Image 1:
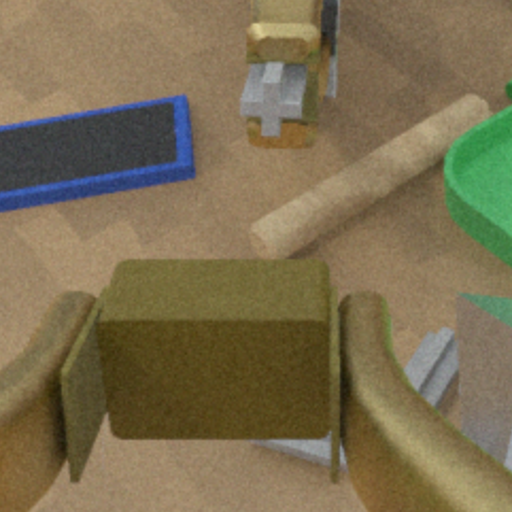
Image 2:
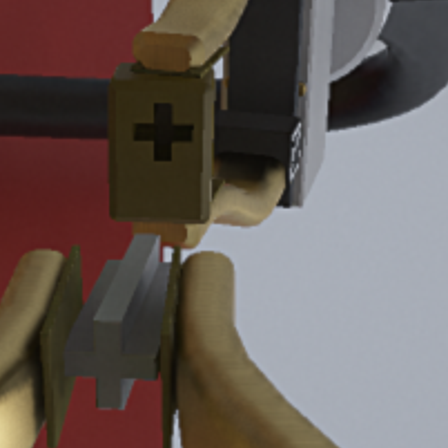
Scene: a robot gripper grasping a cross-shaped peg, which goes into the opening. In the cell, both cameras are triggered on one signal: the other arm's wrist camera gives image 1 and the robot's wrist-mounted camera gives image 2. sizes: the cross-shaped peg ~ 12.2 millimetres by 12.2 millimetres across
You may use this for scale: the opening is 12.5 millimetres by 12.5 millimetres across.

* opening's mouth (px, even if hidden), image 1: (260, 307)
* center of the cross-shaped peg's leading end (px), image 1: (270, 109)
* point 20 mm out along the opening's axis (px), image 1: (267, 235)
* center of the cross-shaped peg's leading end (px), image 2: (148, 271)
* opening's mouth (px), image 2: (162, 132)
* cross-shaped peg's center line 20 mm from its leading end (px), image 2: (123, 330)
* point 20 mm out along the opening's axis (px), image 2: (155, 165)
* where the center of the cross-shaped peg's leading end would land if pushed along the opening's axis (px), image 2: (173, 139)
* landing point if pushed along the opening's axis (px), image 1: (250, 296)

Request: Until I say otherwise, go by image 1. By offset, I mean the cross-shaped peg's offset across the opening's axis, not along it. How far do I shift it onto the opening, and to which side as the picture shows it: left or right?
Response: 1.7 mm to the right

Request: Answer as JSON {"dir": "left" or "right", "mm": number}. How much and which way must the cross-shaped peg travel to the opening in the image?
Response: {"dir": "right", "mm": 1.7}

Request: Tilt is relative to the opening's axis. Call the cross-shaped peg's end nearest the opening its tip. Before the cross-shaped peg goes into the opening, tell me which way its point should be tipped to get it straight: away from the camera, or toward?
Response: Away

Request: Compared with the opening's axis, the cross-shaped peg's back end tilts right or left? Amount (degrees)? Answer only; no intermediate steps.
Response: 2° right

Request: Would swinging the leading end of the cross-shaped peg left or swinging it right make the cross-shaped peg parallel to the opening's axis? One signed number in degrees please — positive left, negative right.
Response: -2

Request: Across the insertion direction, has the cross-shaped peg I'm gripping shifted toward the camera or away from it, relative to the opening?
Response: It has shifted toward the camera.

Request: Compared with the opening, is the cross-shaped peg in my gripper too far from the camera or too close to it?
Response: It's too close to the camera.

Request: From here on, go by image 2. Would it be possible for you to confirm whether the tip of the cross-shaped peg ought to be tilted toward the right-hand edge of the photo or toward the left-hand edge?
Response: It ought to be tilted toward the left-hand edge.

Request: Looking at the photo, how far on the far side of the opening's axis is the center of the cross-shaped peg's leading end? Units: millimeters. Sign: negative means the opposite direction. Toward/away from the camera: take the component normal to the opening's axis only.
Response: 1.1
